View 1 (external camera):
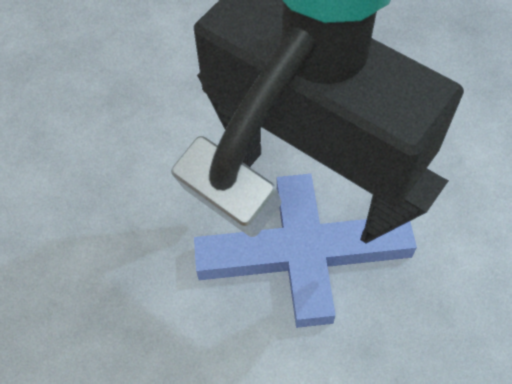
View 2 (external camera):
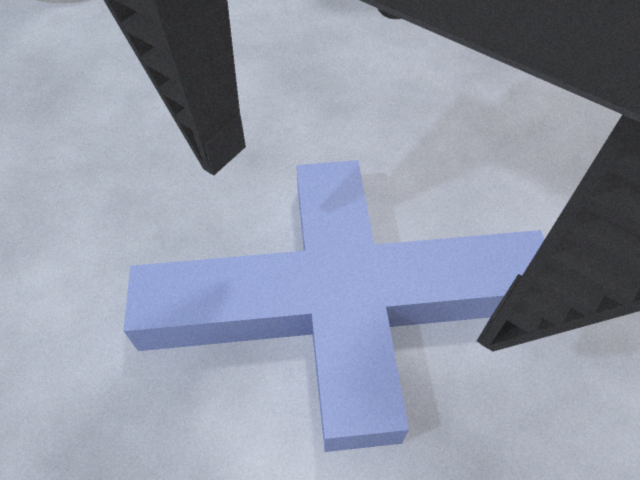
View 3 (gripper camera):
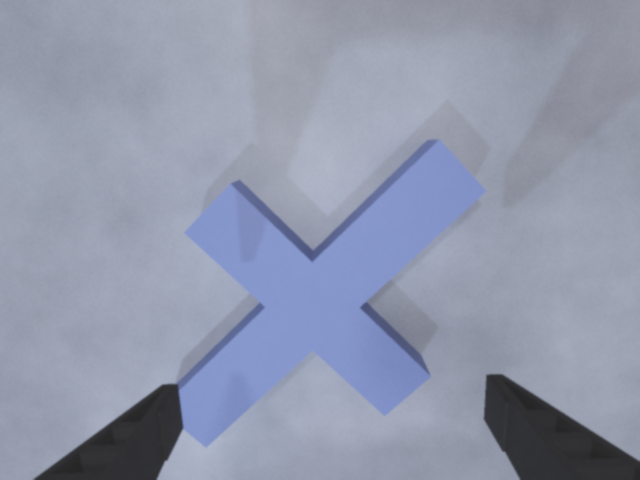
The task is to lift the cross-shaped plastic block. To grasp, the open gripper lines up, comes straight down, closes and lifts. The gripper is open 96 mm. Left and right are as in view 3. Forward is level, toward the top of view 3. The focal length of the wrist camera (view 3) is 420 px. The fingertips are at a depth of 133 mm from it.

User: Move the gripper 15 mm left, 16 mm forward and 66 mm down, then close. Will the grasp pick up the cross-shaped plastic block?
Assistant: Yes

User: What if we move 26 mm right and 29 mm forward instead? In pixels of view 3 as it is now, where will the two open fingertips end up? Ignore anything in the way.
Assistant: (259, 321) and (580, 310)
